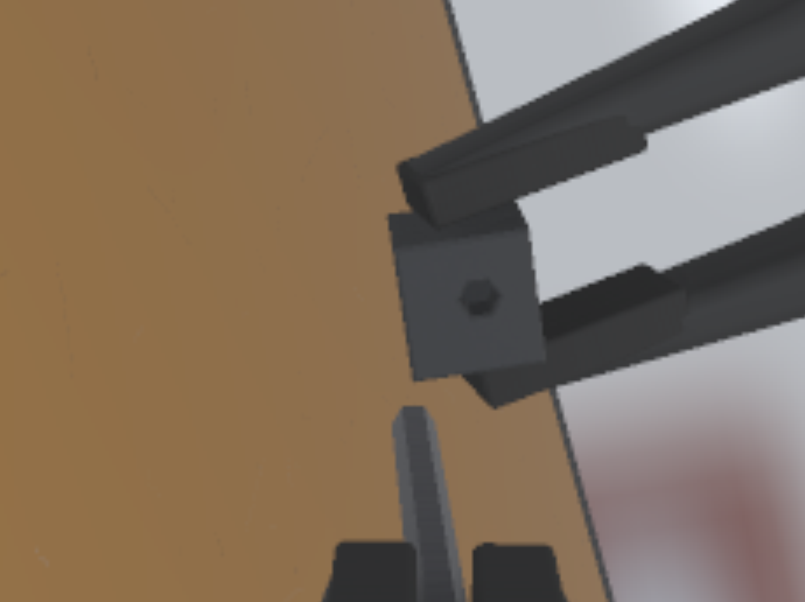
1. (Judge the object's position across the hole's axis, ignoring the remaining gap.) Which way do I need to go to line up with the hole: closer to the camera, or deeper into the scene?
Closer to the camera.

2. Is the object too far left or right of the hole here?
left

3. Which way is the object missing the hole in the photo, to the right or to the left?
It's missing it to the left.
